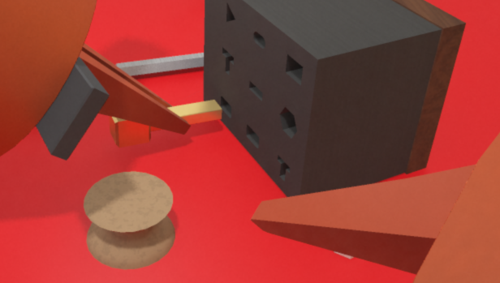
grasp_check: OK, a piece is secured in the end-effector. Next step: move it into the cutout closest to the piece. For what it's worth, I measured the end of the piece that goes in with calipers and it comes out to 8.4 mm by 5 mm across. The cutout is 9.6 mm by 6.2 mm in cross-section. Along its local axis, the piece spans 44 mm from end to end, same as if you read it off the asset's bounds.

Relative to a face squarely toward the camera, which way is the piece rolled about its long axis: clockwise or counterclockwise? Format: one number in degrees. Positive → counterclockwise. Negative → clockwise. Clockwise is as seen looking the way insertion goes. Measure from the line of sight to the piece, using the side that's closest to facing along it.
-32
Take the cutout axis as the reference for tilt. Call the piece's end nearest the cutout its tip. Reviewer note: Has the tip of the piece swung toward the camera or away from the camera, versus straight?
The tip has swung 2° toward the camera.
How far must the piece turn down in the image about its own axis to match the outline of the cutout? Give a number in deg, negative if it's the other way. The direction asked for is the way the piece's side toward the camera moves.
3
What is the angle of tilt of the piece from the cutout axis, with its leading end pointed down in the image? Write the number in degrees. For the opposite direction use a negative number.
4
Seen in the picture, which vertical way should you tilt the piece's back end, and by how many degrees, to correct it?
Down, 4°
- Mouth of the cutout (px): (225, 107)
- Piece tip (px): (217, 109)
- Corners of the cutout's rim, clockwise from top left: (220, 95), (231, 106), (231, 119), (220, 107)
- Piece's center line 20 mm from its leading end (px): (171, 117)
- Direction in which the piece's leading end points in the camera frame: [0.93, -0.16, 0.33]
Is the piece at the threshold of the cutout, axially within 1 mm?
No
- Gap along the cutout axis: 3.9 mm
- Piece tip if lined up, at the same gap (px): (217, 109)
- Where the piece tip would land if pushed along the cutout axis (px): (226, 107)
